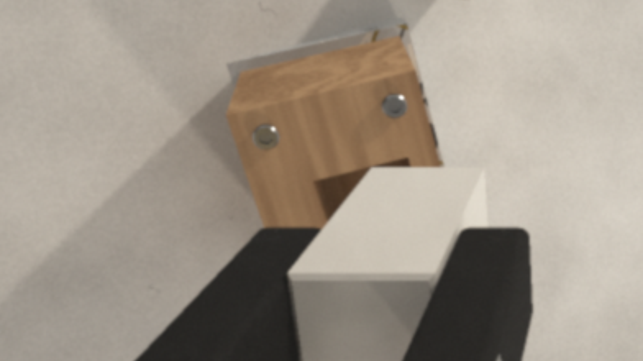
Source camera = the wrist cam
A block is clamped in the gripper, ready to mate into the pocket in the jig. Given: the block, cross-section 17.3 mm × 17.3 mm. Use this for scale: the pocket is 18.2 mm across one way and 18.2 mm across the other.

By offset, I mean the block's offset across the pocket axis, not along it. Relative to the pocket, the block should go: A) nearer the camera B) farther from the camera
B

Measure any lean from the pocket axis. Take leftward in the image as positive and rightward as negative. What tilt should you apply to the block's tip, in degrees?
17°

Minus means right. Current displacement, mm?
-9.5 mm

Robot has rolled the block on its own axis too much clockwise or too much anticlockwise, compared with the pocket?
clockwise

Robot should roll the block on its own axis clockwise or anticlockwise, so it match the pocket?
anticlockwise
